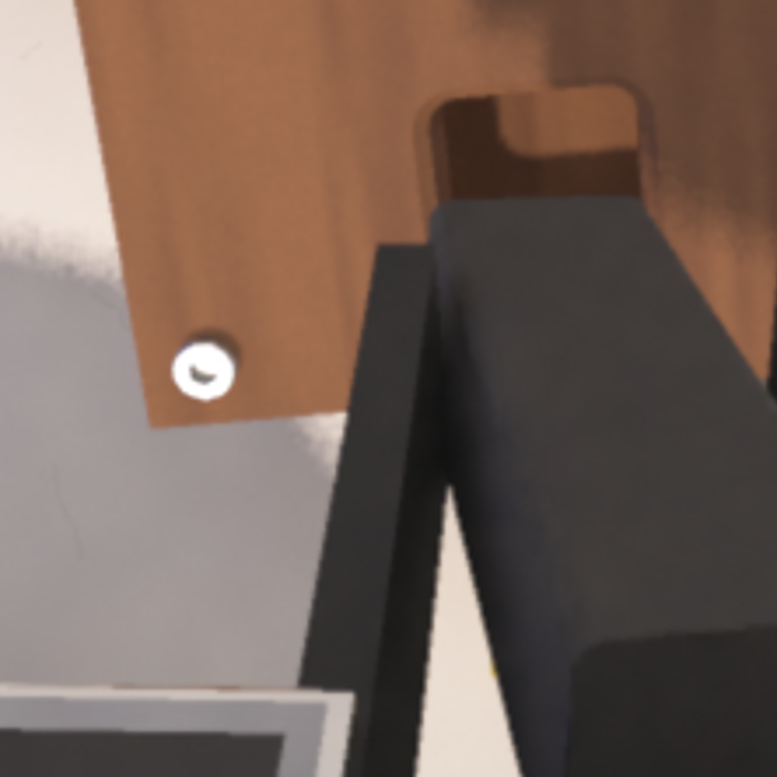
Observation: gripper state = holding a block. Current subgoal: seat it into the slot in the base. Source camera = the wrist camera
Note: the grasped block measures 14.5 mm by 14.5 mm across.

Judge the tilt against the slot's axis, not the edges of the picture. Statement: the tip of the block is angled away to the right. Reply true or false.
false
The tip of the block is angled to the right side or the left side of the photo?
It is angled to the left side.
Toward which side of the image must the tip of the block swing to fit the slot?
Right
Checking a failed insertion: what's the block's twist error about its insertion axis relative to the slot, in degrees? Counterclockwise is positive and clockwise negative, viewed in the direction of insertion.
-8°
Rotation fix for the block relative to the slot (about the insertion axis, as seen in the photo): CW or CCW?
CCW
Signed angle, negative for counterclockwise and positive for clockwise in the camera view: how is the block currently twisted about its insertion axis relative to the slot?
8°
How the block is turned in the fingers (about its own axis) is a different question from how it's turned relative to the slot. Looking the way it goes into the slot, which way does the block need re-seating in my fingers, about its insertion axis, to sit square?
Counterclockwise
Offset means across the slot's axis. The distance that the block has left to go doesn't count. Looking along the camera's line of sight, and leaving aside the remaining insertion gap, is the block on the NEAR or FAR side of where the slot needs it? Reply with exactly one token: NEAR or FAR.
NEAR
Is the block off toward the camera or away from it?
toward
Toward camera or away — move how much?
0.9 mm away from the camera.
